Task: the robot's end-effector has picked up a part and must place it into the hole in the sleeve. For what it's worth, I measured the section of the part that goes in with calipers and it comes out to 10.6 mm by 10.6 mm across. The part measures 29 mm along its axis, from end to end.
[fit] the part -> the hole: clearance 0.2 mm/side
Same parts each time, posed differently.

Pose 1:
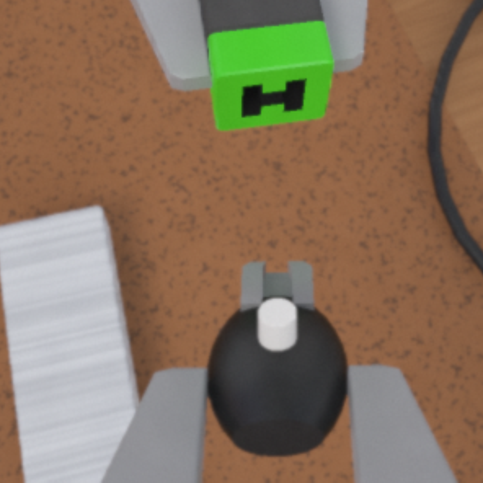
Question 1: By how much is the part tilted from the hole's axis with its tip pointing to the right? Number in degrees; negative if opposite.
6

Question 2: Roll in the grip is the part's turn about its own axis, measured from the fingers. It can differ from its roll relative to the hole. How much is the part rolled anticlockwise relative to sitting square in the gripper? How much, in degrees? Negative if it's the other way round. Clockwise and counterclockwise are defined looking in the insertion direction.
0

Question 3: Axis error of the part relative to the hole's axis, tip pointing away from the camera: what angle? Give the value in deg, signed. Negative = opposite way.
29

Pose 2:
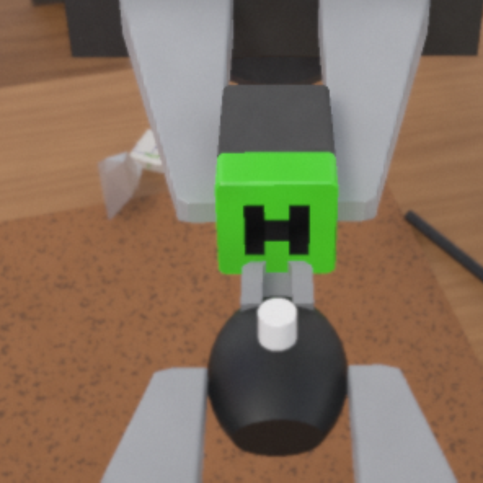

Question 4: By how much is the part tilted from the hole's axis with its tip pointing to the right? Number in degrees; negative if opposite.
0

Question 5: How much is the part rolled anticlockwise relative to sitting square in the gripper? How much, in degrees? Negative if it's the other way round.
0

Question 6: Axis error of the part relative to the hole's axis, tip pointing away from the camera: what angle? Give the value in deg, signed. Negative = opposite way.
0

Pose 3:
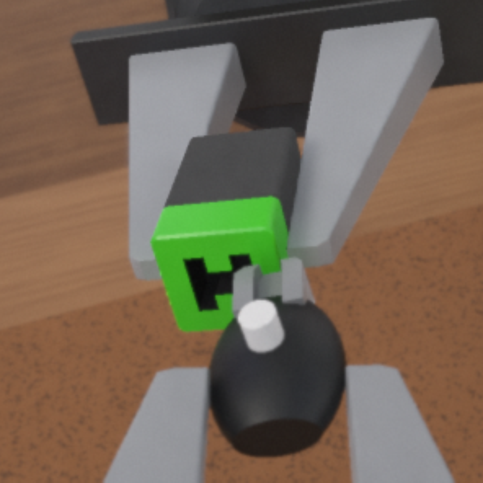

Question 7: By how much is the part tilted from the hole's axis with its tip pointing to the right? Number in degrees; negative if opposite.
-8

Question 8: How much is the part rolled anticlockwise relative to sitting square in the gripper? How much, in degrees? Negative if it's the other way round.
14

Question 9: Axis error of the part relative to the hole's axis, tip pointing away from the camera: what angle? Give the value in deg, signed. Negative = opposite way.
-1
